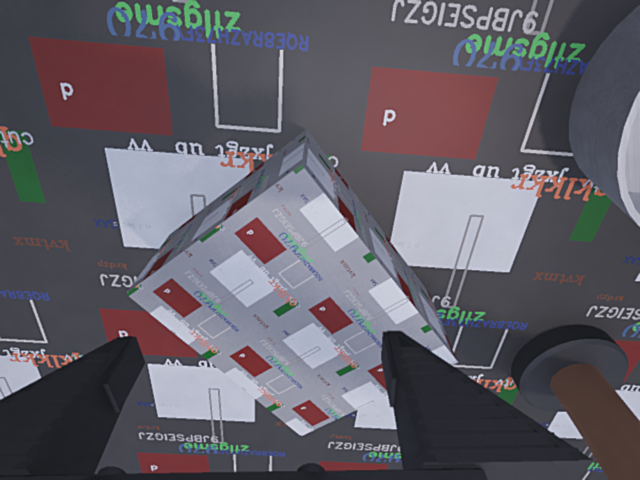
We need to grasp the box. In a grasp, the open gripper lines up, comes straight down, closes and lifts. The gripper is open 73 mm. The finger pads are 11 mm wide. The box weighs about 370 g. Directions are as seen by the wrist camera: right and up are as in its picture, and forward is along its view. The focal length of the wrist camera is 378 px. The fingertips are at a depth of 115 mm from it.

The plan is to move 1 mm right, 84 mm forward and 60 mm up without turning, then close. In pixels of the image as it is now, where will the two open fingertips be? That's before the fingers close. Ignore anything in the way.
(218, 189) and (356, 185)

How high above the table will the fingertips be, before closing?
58 mm

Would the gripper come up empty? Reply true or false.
true

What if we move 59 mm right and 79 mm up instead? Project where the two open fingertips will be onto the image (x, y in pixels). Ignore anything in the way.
(336, 89) and (578, 82)

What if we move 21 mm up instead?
(141, 282) and (381, 276)

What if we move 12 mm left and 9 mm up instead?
(101, 320) and (341, 315)

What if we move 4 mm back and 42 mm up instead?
(135, 211) and (383, 204)

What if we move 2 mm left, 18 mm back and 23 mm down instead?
(100, 458) and (384, 454)
